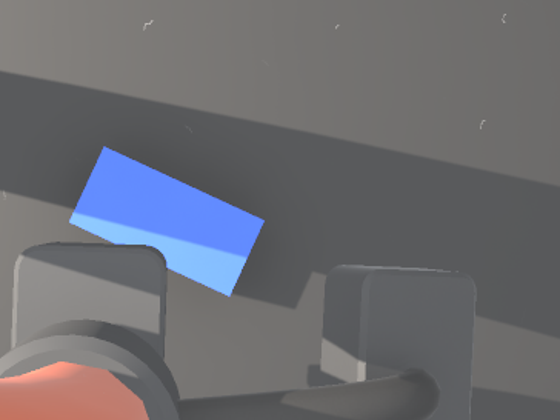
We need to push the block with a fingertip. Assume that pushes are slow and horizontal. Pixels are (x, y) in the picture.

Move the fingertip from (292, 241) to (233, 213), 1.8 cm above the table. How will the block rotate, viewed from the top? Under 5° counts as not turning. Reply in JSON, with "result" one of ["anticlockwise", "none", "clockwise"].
{"result": "anticlockwise"}
